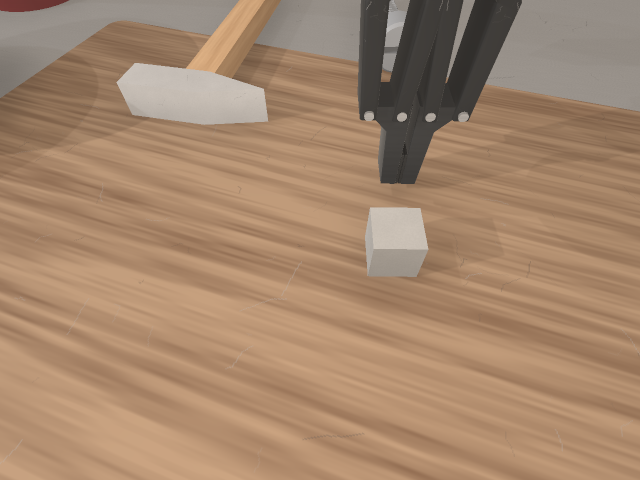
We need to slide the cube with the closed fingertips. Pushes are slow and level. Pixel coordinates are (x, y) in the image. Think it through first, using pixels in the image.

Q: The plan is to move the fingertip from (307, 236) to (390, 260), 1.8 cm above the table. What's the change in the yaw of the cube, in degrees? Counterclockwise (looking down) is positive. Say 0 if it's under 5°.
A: Center of mass: (393, 242)
Looking along the push, its line passes 1.5 cm right of the center of mass.
Pushing on the right turns it counterclockwise.
Answer: 27
